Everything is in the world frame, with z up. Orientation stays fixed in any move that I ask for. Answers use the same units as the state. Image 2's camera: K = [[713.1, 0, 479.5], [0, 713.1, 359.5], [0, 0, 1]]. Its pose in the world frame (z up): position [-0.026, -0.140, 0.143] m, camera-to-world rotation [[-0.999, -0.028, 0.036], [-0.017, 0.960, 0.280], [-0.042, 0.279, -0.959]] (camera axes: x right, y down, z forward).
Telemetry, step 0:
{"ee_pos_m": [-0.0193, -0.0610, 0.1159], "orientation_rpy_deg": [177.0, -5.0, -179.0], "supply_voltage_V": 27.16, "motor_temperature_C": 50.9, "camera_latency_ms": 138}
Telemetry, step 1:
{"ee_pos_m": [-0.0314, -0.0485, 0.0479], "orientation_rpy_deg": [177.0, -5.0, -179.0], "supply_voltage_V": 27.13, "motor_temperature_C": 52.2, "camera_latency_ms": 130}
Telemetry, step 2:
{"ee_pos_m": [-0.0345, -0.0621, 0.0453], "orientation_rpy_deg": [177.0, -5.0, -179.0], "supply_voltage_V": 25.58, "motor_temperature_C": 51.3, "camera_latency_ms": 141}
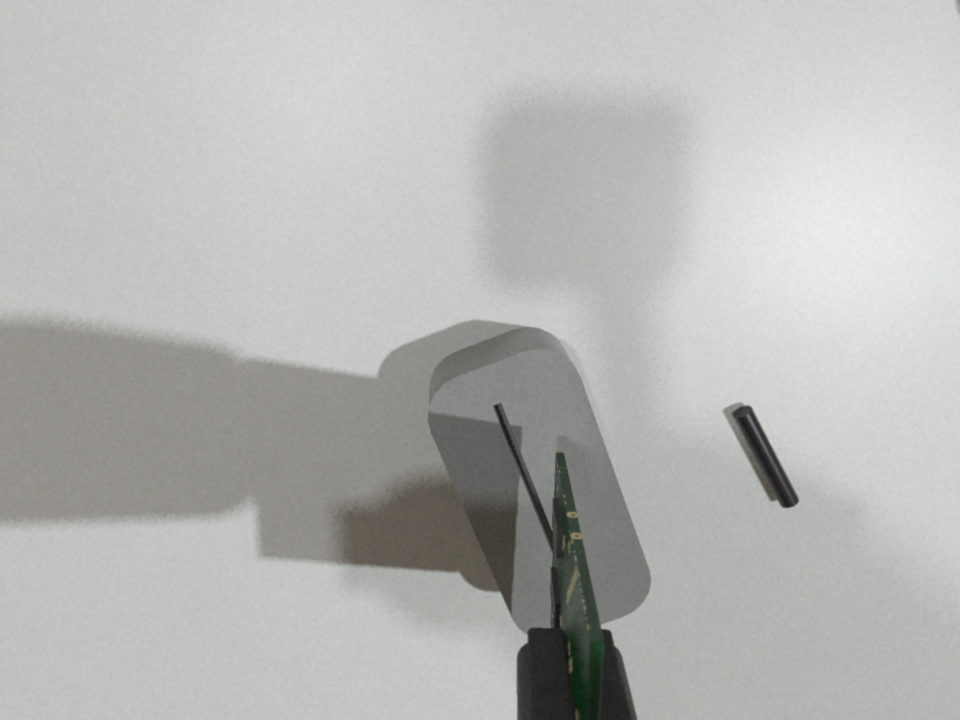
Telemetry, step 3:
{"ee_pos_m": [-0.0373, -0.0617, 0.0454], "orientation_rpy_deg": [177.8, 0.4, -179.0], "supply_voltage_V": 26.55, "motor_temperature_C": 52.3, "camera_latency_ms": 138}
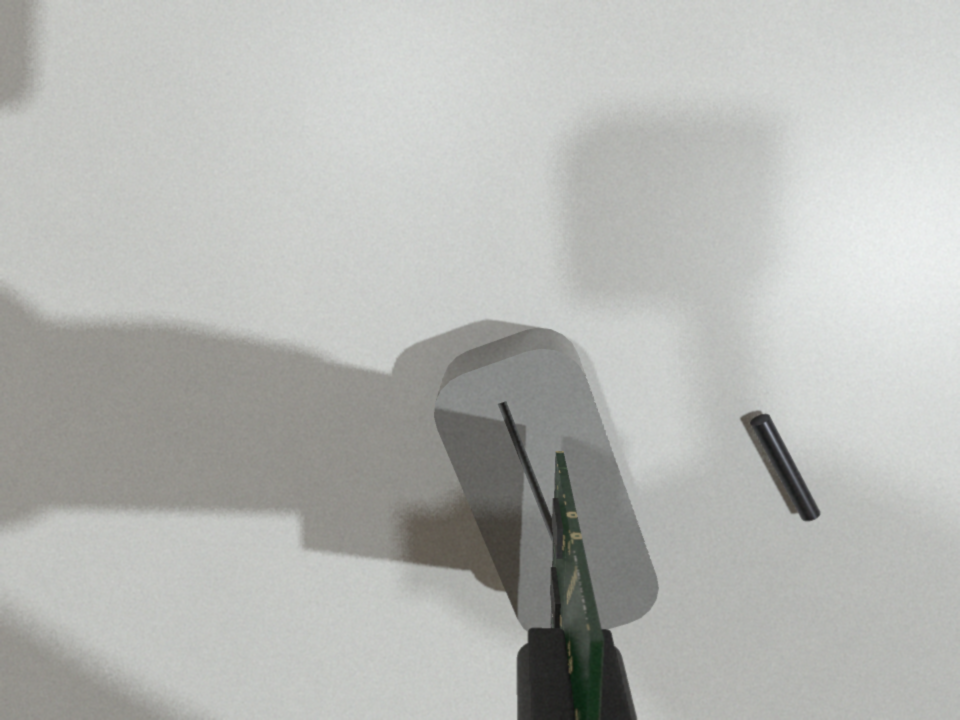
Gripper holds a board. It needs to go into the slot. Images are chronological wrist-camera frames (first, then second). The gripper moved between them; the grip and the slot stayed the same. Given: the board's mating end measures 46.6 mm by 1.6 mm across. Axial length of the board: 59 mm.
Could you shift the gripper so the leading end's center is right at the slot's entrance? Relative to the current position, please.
[0.0031, -0.0072, -0.0117]
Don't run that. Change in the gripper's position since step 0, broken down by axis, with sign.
[-0.0180, -0.0007, -0.0705]
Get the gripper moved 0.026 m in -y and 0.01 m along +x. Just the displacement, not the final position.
[0.0100, -0.0260, 0.0000]
